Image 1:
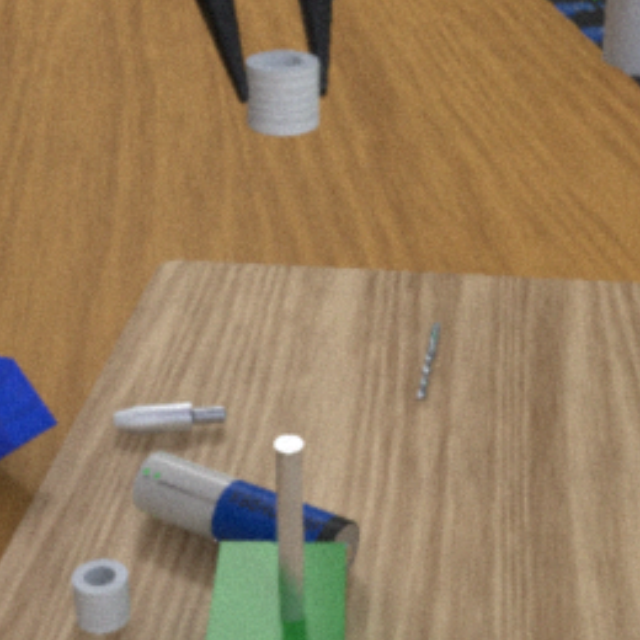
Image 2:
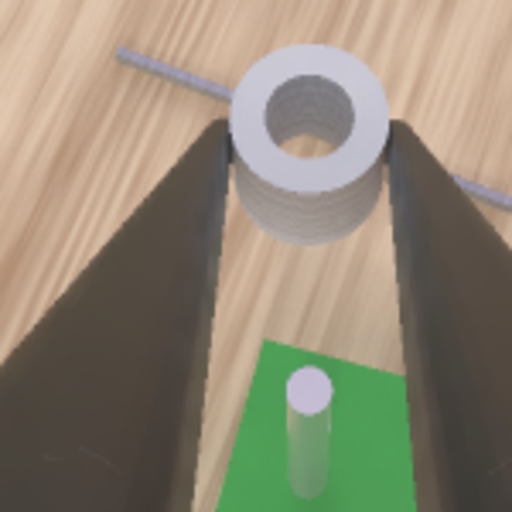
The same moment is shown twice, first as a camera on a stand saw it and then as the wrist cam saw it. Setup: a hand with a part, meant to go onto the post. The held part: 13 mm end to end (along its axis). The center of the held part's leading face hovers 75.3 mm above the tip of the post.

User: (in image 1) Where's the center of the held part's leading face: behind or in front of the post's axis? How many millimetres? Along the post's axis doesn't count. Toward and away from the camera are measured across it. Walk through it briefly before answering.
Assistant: Image 1: bottom at (283, 124), post at (288, 443)
Image 2: bottom at (308, 174), post at (309, 390)
Let g be the gap along the axis, d the offset away from image 1's camera, and s the offset to the right in image 1
s ≈ 0.0 mm
In image 1 it looks 63.7 mm out along the axis: 0.84 g + 0.54 d = 63.7
In image 2 it looks 19.2 mm out along the axis: 0.26 g - 0.95 d + 0.19 s = 19.2
Solving: g = 75.5 mm, d = 0.5 mm
Answer: 0.5 mm behind

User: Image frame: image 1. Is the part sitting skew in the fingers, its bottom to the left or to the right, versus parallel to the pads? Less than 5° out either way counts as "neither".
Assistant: neither
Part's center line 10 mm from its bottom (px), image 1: (282, 76)
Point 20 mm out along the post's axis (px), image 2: (309, 344)
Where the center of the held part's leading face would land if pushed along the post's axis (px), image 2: (308, 396)
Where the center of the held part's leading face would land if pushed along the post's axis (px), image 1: (288, 441)
